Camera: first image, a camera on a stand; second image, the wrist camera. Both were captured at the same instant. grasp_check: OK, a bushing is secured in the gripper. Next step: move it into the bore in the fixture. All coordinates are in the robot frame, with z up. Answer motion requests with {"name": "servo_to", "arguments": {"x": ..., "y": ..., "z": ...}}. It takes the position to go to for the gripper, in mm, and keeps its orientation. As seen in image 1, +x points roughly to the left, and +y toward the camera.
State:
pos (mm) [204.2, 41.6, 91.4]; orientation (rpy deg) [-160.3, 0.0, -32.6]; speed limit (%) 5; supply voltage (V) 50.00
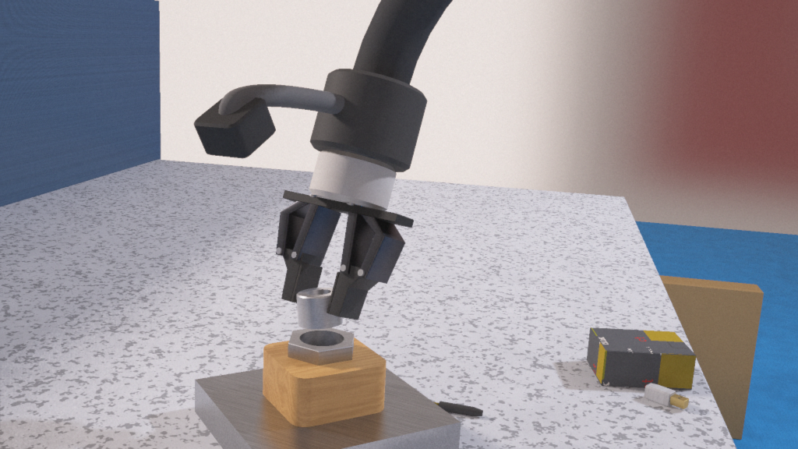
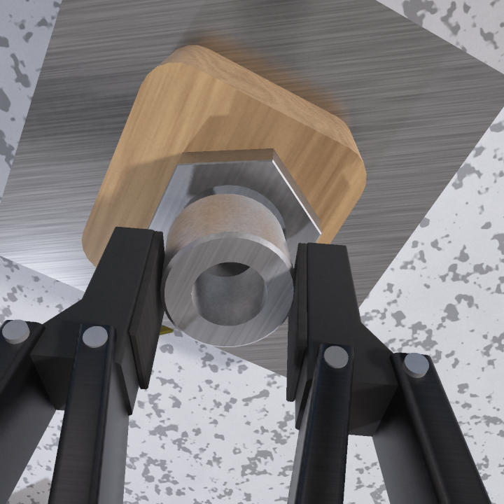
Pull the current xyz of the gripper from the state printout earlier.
[204.2, 41.6, 91.4]

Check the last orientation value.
[-160.3, 0.0, -32.6]
